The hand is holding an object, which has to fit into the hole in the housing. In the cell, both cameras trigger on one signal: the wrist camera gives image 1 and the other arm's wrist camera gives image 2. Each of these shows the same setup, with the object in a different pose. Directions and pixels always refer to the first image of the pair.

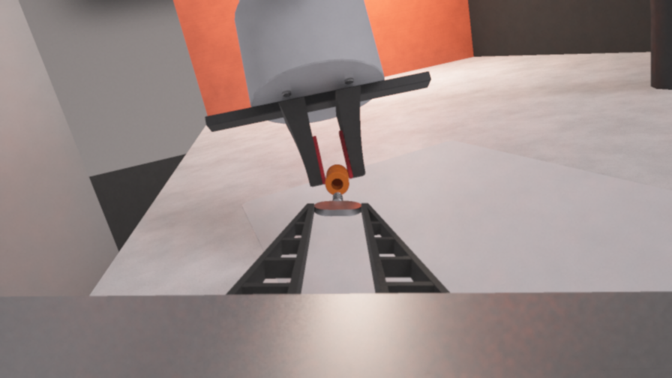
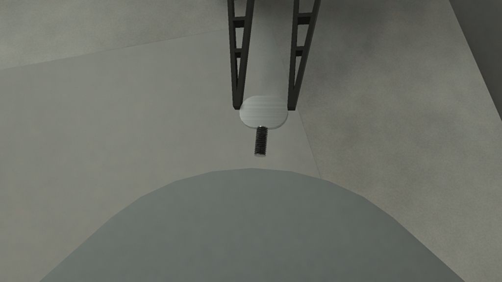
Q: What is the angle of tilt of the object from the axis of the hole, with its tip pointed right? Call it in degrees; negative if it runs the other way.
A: 0

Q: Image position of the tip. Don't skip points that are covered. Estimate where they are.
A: (337,197)

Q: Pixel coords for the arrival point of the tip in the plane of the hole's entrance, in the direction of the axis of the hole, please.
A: (337,190)

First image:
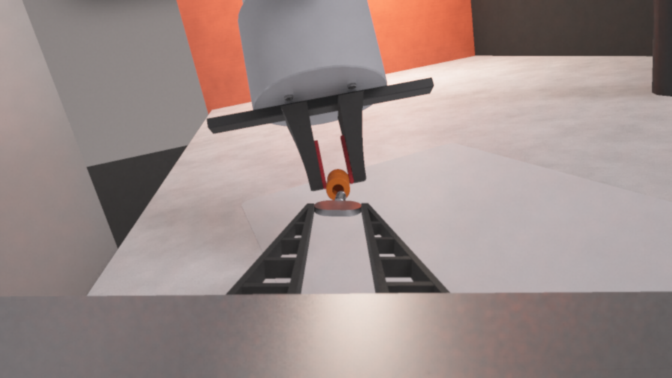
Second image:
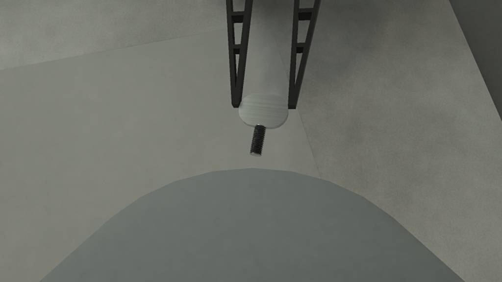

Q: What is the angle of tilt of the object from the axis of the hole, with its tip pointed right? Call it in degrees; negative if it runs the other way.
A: 5

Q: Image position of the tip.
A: (341,196)

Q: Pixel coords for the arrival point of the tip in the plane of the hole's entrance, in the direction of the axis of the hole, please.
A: (340,189)

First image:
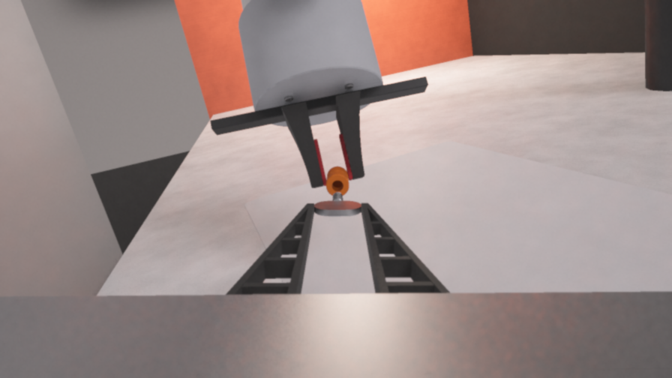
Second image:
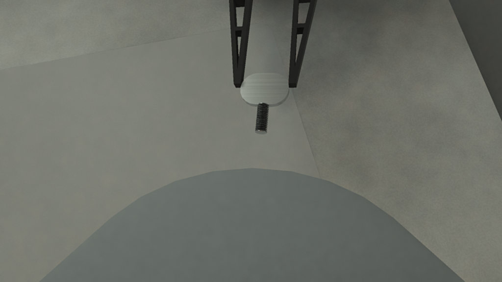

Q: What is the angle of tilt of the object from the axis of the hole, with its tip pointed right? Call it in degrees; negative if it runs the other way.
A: 0

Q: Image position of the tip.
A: (337,197)

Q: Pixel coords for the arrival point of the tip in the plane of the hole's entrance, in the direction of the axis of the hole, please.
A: (337,185)

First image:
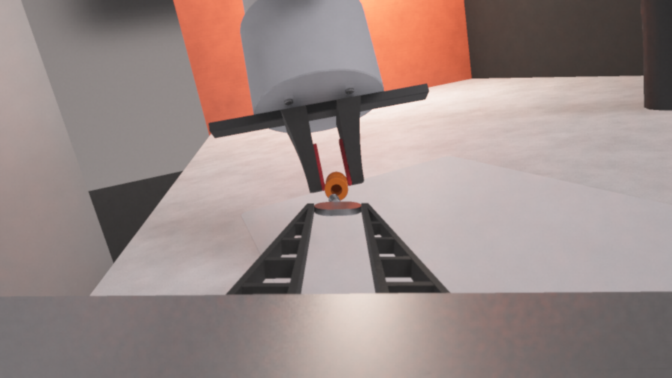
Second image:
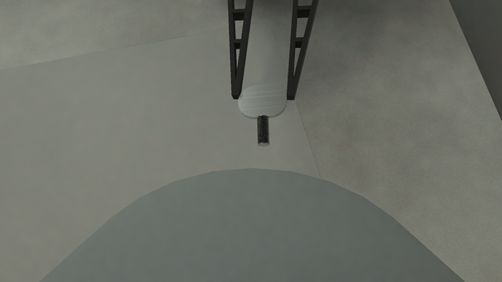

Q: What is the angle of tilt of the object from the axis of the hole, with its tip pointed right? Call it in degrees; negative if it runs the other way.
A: -6

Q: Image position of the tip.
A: (333,199)

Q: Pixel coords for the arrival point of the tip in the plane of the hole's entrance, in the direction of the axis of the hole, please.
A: (333,191)
